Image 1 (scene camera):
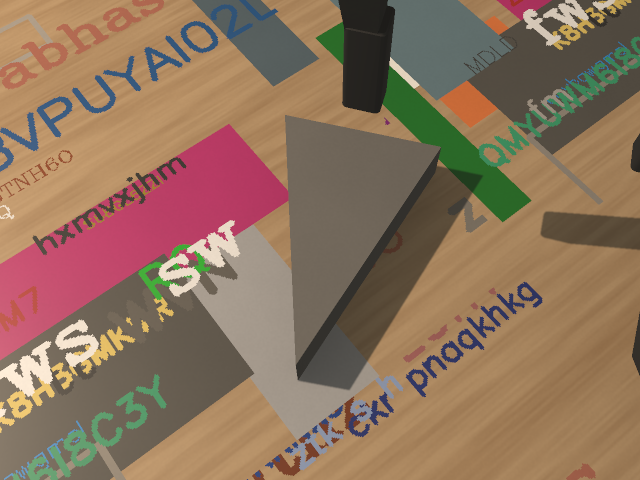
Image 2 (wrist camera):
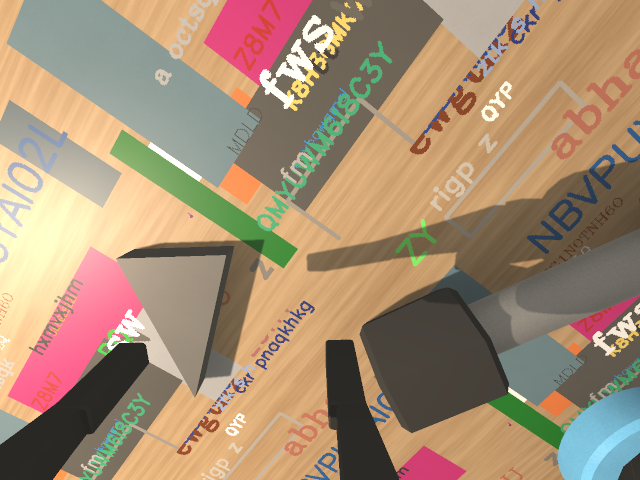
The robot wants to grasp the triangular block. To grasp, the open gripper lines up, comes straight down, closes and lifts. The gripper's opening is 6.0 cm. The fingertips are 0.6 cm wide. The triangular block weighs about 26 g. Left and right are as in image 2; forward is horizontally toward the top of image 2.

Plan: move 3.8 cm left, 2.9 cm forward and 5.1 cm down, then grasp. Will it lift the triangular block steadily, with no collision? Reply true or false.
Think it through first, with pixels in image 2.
Open fingertips: (115, 232) and (242, 231)
Their height above the table: 0.6 cm
Way in: clear.
Between the pads: nothing. They close 0.6 cm to the side of it.
Answer: false
